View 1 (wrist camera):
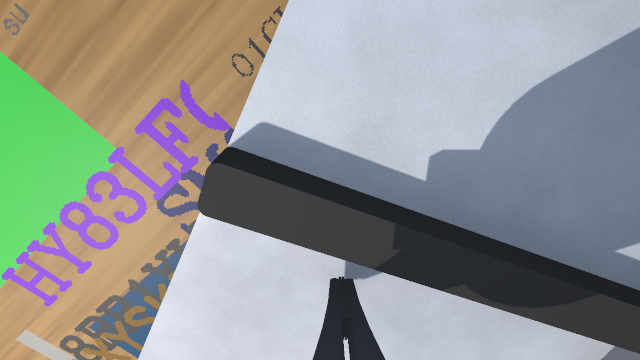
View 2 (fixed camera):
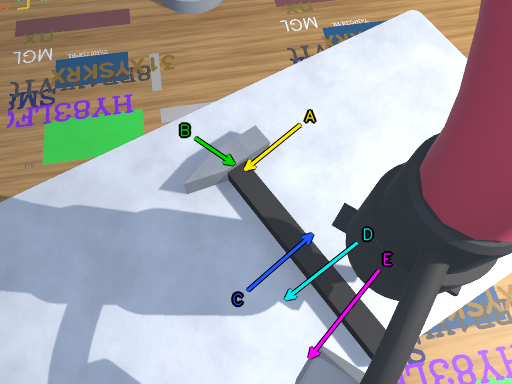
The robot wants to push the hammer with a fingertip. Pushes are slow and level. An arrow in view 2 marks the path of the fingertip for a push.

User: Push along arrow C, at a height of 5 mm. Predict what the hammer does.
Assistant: It slides, and turns counterclockwise by about 20° (seen from above).
